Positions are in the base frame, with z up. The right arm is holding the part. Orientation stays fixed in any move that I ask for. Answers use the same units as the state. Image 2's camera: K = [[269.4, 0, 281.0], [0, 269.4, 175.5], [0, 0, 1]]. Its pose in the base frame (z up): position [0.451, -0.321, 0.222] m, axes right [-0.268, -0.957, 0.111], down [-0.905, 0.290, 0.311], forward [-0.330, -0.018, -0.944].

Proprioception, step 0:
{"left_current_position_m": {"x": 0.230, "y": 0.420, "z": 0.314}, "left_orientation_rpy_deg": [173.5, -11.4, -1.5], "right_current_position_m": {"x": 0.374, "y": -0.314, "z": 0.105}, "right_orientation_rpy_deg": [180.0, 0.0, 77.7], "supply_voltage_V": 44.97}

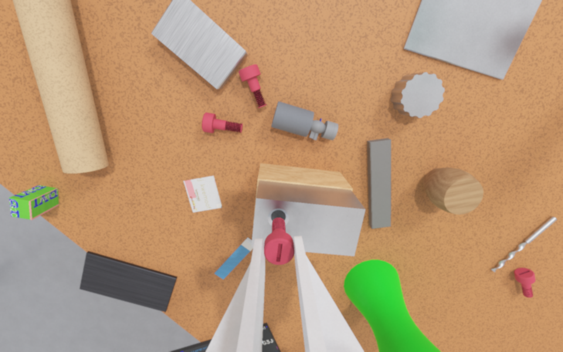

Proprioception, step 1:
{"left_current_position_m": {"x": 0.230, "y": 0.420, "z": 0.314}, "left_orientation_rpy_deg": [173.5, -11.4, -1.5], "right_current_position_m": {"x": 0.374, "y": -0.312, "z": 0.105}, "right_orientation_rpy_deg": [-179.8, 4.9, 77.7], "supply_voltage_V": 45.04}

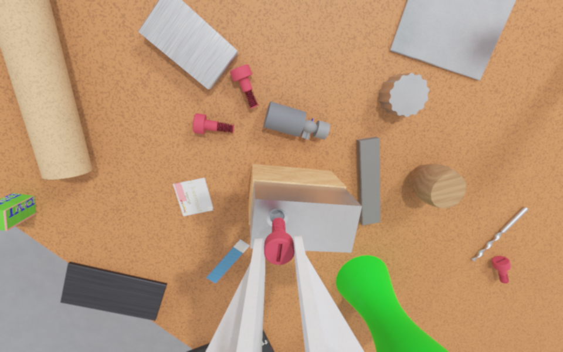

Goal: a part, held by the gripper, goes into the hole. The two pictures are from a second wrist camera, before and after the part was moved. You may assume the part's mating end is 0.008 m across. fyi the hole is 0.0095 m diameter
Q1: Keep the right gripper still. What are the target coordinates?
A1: {"x": 0.374, "y": -0.312, "z": 0.105}
